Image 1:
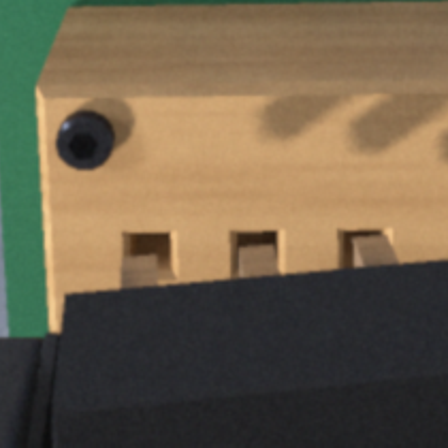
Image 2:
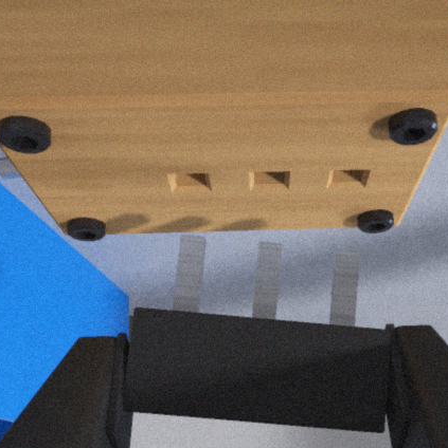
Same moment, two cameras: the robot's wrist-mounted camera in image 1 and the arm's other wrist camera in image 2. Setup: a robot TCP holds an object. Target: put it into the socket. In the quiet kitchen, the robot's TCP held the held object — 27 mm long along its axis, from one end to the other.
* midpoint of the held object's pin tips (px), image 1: x=256, y=263
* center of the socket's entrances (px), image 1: x=257, y=254
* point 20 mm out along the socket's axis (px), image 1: x=255, y=400
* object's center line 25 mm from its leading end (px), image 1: x=291, y=444
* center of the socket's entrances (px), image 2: x=269, y=181
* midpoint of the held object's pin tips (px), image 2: x=270, y=245
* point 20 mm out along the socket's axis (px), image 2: x=274, y=307
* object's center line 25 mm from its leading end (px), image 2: x=256, y=405
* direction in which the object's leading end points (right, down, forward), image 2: [0.08, -0.98, 0.15]
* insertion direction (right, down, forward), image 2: [-0.05, -0.97, 0.26]
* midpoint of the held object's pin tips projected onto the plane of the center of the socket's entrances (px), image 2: x=268, y=196
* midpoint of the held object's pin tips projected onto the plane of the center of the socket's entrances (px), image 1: x=257, y=211
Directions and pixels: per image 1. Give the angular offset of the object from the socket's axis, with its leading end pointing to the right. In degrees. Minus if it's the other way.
-7
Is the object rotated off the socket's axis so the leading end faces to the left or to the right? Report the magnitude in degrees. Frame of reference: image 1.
left, 7°
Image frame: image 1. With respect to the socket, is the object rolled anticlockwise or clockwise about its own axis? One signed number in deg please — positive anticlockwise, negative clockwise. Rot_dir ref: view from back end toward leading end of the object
0
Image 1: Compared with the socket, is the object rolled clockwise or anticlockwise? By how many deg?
0°
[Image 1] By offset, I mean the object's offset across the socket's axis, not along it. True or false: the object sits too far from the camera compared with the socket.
False
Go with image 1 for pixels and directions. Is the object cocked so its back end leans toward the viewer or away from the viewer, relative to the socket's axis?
toward
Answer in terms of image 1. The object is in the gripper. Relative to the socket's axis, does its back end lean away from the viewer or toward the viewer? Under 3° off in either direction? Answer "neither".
toward
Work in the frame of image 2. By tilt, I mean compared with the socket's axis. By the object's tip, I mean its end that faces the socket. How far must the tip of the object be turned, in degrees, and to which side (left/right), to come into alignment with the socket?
7 degrees, left
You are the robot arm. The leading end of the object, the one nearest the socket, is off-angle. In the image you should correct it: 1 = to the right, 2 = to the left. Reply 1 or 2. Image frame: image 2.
2
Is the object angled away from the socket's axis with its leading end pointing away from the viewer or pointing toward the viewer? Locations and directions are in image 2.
toward
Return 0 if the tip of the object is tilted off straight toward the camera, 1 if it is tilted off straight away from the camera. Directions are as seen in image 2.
0
